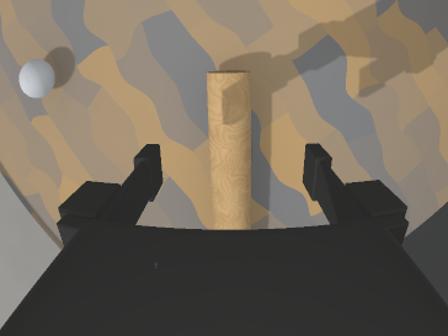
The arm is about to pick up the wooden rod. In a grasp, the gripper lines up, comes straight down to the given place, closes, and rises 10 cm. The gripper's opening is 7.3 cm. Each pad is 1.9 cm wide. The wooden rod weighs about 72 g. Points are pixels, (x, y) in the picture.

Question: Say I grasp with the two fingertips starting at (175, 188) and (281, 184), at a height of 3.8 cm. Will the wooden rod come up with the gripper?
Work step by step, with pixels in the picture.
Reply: Way in: clear.
Between the pads: nothing. They close 0.7 cm short of it.
Answer: No
